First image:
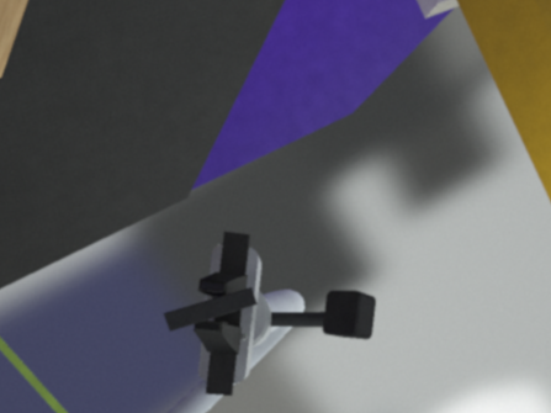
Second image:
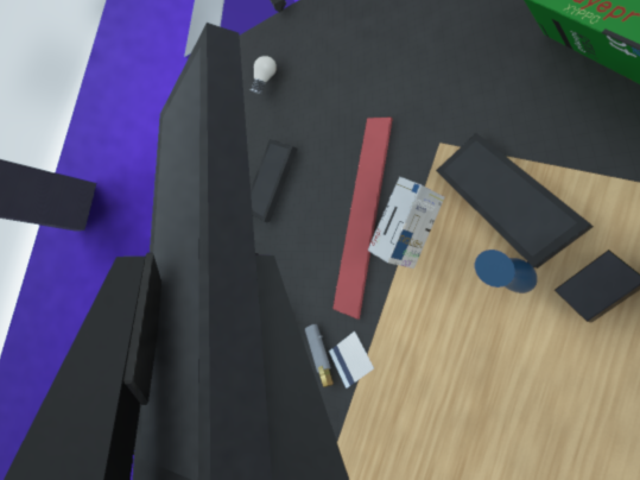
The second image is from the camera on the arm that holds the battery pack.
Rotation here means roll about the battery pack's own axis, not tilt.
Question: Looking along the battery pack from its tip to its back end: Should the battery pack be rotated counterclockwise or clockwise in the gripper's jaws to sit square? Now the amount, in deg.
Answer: Clockwise, 25°
